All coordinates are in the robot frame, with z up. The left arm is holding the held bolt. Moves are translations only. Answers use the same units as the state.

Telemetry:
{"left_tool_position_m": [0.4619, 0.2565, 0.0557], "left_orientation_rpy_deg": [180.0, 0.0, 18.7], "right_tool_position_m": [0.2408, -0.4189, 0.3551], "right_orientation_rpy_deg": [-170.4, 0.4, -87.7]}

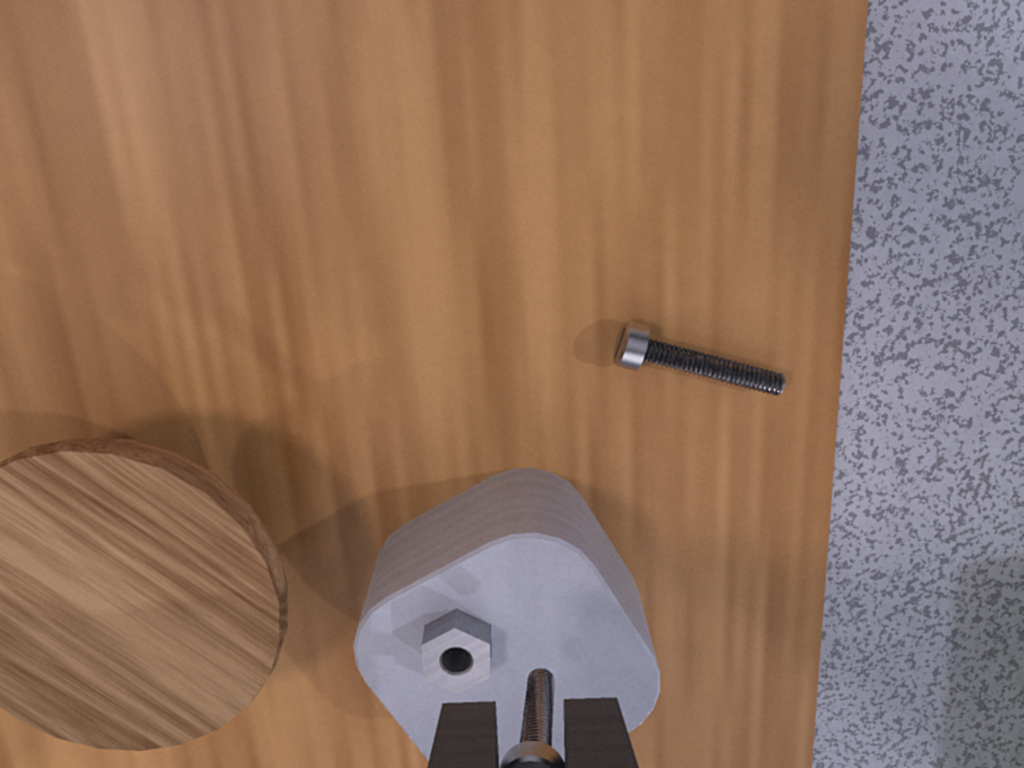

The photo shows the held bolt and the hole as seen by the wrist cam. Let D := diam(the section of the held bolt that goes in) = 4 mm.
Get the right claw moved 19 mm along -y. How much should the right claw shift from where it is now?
[0.0000, -0.0190, 0.0000]
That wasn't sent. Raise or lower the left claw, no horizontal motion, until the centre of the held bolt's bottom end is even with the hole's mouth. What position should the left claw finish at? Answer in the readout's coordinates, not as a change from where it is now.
[0.4619, 0.2565, 0.0505]
